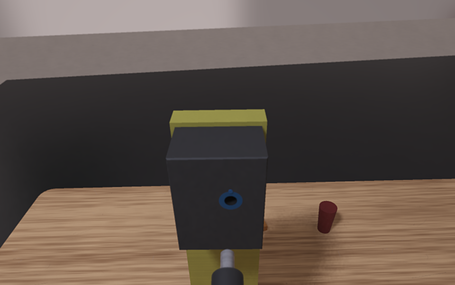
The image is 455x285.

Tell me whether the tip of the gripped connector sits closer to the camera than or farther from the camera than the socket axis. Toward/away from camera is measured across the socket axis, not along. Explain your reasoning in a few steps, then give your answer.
Tip at [227, 252], socket at [230, 200]
Gap along the axis ≈ 27.3 mm
Pushed straight in, it lands at [227, 204]
Its miss has a component of 3.6 px farther from the camera
Scale that way ≈ 1.59 px/mm
Offset = 3.6 / 1.59 = 2.3 mm
So: farther
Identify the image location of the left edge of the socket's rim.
[224, 200]
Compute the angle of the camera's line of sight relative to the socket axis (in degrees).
43°
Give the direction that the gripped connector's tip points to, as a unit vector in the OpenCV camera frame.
[0.00, -0.53, 0.85]
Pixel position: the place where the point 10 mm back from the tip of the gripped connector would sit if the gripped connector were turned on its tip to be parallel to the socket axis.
[227, 274]
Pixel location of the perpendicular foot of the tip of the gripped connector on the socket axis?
[231, 248]
